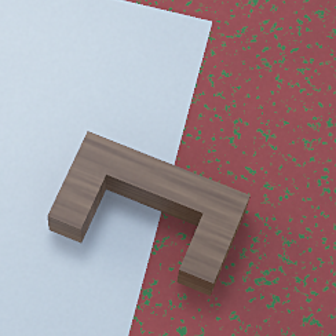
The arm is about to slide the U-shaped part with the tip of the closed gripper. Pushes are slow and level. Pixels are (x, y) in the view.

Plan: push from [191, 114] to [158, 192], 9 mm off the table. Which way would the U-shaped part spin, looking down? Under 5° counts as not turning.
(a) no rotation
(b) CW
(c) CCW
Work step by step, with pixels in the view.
In the view, it goes mostly down.
The center of mass is at [152, 203].
The push's line passes through the center of mass.
Pushing down, through the center of mass, slides it with almost no turn.
Answer: a
